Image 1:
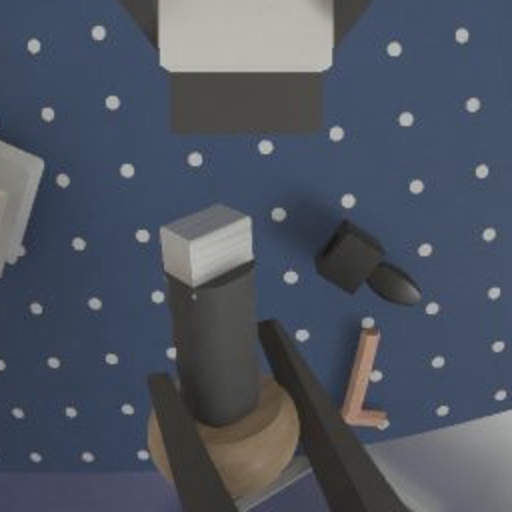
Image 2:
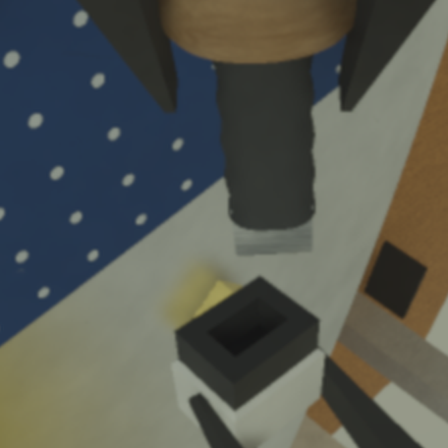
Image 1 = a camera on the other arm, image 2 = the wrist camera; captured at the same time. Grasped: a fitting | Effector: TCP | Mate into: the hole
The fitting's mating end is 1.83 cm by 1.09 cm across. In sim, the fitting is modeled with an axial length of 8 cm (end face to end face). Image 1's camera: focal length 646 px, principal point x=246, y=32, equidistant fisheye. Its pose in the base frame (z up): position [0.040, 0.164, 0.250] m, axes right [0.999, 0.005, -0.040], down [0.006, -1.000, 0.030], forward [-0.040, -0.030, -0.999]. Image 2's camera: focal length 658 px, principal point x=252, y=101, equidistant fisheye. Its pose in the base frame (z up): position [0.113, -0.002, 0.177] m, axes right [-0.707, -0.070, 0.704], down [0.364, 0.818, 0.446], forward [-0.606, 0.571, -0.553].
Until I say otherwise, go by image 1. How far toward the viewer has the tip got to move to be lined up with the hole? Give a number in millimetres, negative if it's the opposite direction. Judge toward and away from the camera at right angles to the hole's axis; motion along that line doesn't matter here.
0.5
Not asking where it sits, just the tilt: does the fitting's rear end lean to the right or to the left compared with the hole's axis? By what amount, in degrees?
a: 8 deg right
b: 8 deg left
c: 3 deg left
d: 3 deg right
d
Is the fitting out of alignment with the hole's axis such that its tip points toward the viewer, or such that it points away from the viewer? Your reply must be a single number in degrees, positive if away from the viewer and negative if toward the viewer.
-1
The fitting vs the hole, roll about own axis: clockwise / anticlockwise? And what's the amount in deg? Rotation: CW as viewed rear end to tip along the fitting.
43 deg clockwise
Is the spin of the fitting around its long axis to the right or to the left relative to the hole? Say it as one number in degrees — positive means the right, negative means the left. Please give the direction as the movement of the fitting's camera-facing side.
43
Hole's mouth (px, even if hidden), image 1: x=246, y=118
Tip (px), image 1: x=205, y=221
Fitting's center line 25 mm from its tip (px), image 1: x=212, y=309
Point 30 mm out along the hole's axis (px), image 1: x=246, y=240
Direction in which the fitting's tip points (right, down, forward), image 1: [-0.05, -0.98, -0.17]
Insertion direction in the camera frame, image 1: [0.00, -0.99, -0.14]
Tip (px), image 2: x=273, y=239
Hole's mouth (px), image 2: x=247, y=325
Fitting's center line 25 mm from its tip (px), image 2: x=269, y=156
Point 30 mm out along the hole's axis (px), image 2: x=245, y=242
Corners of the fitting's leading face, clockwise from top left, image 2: x=238, y=226, x=308, y=223, x=310, y=252, x=237, y=255
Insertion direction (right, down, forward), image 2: [0.01, 0.86, 0.51]
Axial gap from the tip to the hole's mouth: 25.1 mm
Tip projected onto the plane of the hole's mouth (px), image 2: x=272, y=307
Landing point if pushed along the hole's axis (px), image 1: x=203, y=117
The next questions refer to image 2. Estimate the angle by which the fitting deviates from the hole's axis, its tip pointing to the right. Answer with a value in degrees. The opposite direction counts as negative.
3
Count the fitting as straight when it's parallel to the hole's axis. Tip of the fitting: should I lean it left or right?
Left.
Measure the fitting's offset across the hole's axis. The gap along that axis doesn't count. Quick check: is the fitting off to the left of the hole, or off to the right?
It's off to the right.
